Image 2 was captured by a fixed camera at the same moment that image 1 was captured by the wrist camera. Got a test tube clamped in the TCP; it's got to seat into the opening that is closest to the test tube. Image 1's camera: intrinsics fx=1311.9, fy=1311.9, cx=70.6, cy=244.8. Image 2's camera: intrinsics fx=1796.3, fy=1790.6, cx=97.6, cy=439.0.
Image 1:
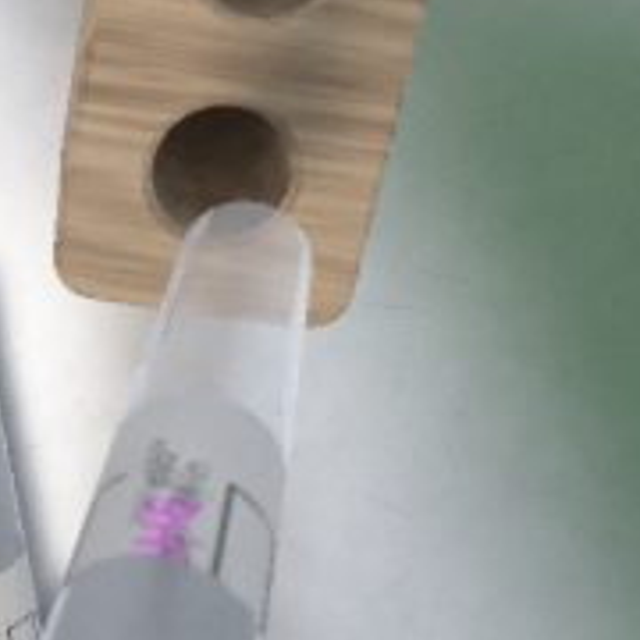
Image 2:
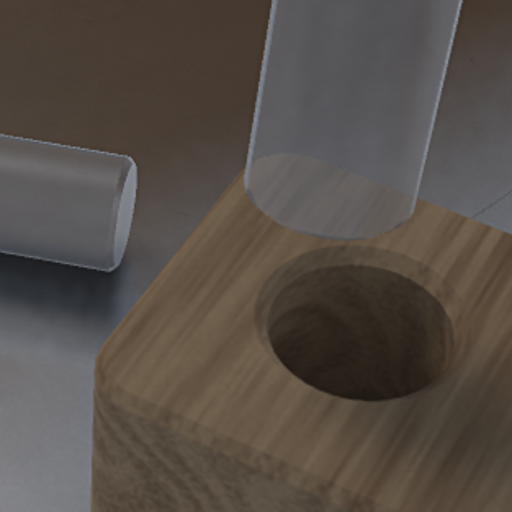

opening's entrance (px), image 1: (222, 175)
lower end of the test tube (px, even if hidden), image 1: (246, 259)
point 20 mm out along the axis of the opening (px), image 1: (233, 219)
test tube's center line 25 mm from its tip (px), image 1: (229, 329)
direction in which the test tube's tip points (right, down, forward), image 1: [0.21, -0.38, 0.90]
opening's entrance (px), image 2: (362, 320)
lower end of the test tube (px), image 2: (328, 197)
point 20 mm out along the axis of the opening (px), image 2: (384, 204)
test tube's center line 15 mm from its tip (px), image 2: (350, 84)
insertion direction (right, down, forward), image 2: [-0.02, 0.64, 0.77]
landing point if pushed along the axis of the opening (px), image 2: (309, 318)
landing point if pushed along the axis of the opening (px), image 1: (233, 211)

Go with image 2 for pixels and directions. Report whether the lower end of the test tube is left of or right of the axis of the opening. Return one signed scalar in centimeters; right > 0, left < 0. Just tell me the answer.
-0.67

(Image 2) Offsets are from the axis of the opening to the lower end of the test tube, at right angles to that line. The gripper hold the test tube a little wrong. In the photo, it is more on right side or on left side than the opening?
Left side

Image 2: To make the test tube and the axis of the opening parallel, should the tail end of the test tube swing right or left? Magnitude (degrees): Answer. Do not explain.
1.5° left

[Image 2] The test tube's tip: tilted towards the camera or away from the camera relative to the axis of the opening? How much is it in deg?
11.2° towards

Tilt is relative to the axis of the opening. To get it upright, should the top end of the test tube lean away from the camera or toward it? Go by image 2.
toward
